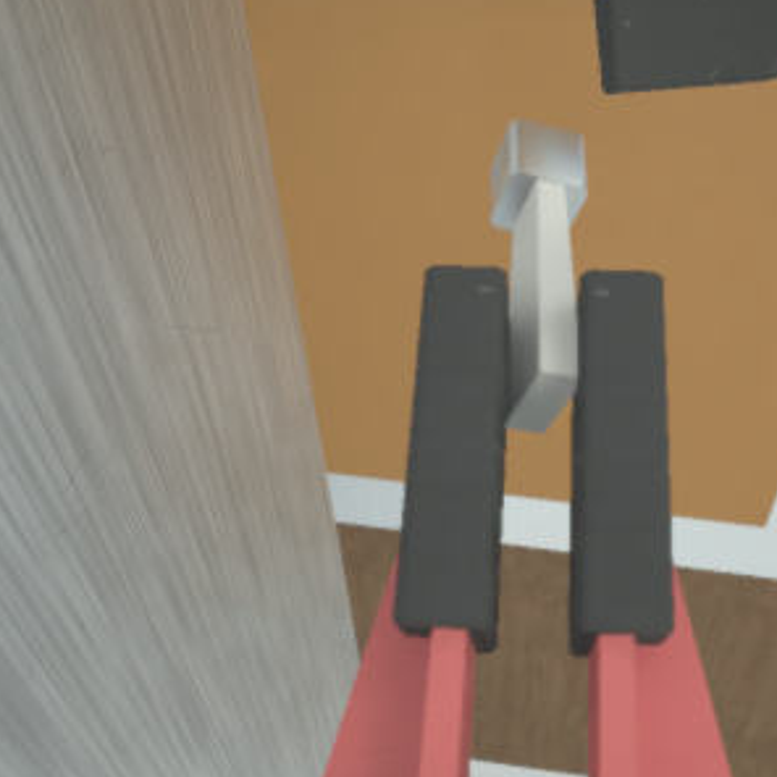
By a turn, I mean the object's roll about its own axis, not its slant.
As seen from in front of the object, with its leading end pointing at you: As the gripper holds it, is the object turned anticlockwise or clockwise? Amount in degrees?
19 degrees anticlockwise

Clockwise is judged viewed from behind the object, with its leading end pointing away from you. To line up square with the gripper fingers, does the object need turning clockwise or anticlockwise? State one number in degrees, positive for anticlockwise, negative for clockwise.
19

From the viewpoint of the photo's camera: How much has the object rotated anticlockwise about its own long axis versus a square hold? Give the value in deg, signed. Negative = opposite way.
-19
